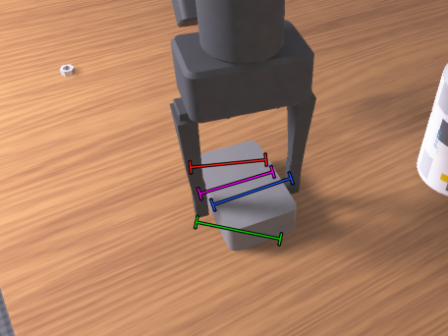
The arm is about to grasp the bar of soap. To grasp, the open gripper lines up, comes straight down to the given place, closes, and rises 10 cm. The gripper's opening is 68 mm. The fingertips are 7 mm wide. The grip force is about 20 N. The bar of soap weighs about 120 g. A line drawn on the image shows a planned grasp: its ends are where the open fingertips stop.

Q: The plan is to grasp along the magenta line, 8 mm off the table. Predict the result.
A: It's held firmly, and lifts cleanly.
